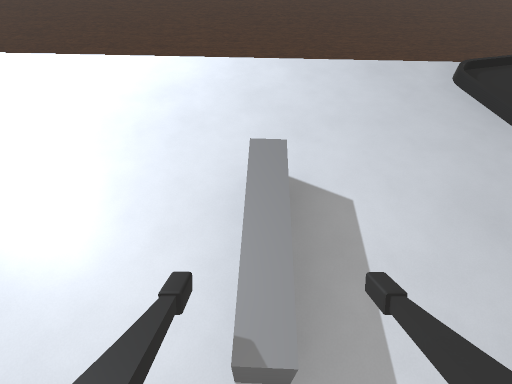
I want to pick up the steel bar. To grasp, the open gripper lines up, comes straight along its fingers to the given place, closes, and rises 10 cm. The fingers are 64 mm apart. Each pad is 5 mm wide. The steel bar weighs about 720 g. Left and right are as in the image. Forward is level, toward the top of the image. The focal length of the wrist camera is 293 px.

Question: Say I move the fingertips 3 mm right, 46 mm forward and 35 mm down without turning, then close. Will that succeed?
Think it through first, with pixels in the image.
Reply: Open fingertips: [219, 231] and [332, 231]
Their height above the table: 9 mm
Way in: clear.
The fingers overlap it by 37 mm from their tips.
Width at the pads: 23 mm
Once gripped, the pads press on it head-on.
Weight: about 720 g
Center of mass: [265, 236]
The pads can hold that.
Answer: Yes.
